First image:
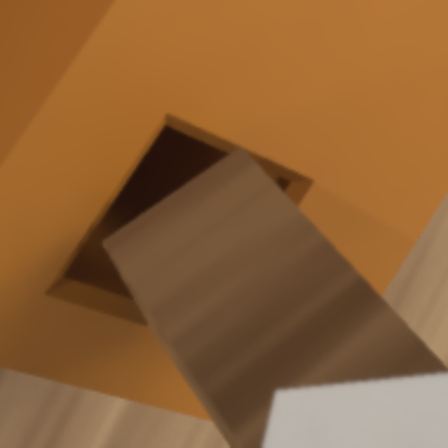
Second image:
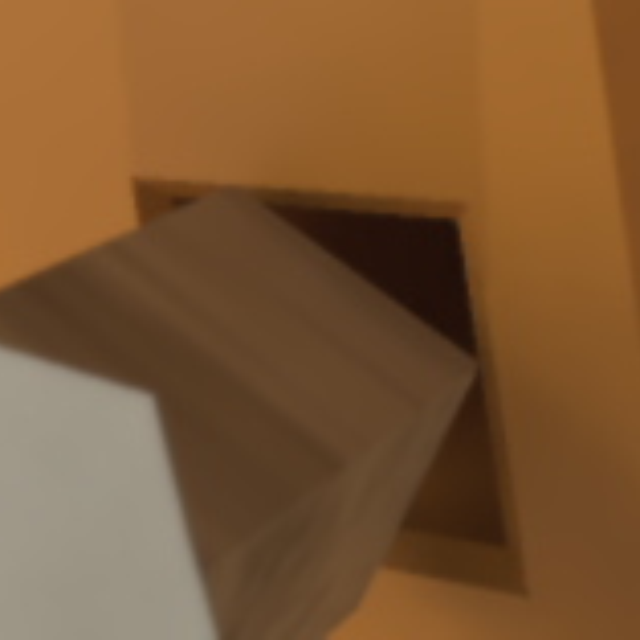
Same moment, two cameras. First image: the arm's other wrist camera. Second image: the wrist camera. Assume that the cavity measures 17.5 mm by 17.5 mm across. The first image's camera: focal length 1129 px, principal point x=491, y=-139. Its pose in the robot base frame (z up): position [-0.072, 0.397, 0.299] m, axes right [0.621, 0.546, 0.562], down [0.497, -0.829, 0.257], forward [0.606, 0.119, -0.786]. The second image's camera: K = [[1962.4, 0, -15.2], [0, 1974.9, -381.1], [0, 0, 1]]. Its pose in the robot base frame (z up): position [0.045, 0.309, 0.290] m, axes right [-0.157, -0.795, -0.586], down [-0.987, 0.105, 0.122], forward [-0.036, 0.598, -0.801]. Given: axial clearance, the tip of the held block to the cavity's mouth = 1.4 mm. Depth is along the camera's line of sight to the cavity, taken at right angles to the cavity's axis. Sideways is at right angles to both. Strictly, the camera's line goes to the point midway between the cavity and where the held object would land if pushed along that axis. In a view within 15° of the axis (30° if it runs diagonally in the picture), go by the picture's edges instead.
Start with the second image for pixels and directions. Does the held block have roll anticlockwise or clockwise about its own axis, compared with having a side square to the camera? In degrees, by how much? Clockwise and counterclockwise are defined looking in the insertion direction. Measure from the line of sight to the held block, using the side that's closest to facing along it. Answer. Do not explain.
anticlockwise, 26°
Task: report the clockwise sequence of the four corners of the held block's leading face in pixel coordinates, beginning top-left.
x=248, y=203, x=464, y=362, x=357, y=577, x=154, y=408
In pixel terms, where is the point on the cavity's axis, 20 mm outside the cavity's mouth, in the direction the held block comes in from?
x=123, y=564
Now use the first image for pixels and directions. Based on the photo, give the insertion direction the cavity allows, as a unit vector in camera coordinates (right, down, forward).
[-0.56, -0.26, 0.79]
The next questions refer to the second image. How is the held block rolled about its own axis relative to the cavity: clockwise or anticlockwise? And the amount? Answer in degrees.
clockwise, 31°
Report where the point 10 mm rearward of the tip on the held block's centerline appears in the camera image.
x=208, y=447
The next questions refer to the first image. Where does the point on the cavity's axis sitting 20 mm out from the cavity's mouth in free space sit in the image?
x=266, y=349
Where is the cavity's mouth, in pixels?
x=188, y=233
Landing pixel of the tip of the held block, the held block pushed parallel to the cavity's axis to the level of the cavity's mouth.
x=189, y=230
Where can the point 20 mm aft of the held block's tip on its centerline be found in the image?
x=294, y=363
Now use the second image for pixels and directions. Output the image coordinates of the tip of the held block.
x=301, y=386
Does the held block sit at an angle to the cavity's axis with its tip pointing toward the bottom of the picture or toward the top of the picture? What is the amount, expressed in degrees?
down, 5°
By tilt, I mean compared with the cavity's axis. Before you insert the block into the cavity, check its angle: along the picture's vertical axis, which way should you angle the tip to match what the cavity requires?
Up
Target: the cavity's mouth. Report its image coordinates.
x=319, y=376
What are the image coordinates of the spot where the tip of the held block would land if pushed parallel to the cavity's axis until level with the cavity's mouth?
x=313, y=375
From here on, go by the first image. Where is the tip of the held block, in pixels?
x=194, y=238
